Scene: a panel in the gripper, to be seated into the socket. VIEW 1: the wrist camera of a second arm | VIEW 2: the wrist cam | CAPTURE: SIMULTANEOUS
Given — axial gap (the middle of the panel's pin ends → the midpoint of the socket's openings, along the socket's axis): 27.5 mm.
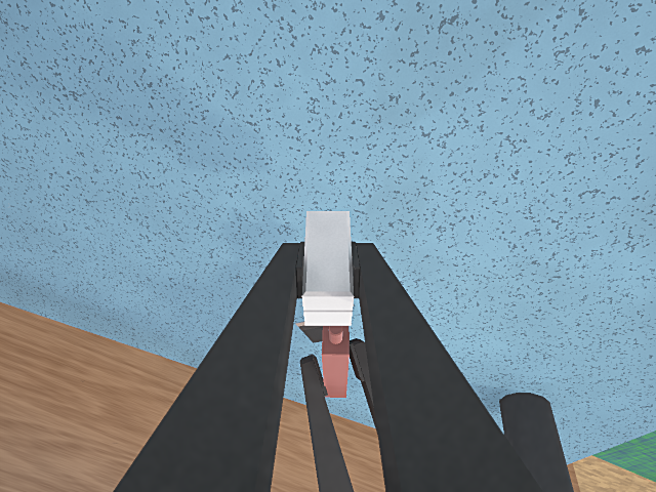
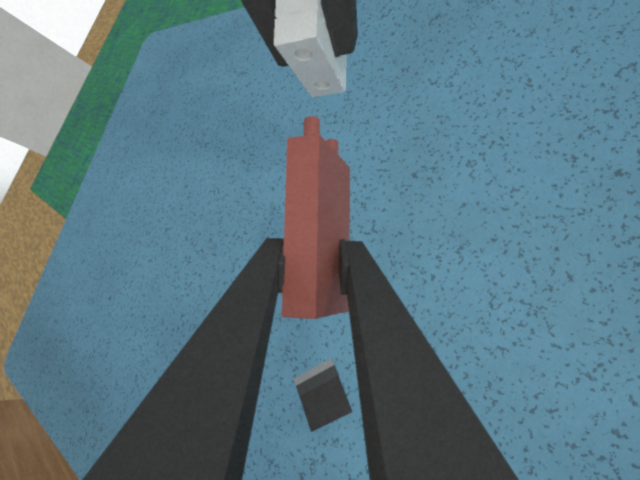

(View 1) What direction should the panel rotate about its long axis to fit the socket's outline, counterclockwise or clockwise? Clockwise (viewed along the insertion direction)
Clockwise
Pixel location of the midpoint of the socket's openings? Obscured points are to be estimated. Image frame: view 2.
(313, 71)
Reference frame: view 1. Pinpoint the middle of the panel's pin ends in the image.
(336, 307)
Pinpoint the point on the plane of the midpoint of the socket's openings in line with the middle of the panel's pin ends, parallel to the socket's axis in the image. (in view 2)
(324, 73)
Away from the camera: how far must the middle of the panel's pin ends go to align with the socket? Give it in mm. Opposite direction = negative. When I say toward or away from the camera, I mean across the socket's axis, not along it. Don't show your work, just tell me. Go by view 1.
-3.0
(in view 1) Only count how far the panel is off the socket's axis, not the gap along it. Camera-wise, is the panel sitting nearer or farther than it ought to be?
farther
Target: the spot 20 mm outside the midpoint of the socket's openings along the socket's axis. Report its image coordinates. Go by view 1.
(328, 304)
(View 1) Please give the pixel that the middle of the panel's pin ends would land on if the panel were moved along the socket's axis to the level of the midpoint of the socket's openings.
(337, 276)
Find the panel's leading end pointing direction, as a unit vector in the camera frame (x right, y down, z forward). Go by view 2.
[0.02, -0.99, 0.13]
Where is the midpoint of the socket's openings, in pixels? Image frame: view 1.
(328, 281)
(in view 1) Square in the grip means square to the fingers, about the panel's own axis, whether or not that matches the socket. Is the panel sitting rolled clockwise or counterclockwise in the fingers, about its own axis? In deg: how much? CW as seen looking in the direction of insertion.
Counterclockwise, 23°
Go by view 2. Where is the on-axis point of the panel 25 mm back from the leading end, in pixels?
(321, 185)
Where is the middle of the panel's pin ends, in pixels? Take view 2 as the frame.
(322, 131)
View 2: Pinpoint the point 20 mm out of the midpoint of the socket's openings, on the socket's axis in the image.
(311, 113)
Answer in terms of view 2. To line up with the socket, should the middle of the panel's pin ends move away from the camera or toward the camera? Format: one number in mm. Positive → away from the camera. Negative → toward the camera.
-1.2
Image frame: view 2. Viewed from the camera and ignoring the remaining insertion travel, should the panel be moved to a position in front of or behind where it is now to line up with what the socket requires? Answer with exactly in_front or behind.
in_front
